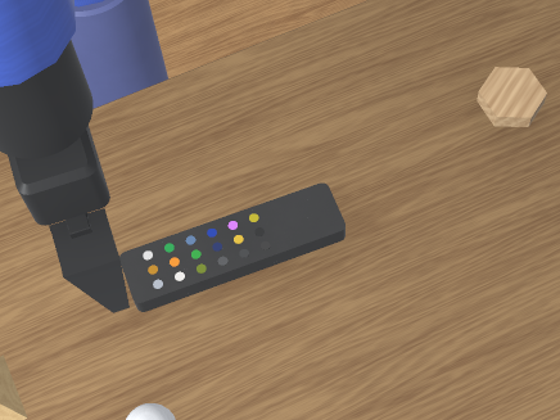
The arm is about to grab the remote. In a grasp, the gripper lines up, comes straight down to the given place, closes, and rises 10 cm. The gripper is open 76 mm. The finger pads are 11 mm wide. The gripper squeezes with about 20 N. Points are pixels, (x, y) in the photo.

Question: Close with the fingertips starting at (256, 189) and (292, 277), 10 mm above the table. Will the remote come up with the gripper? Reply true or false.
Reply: true
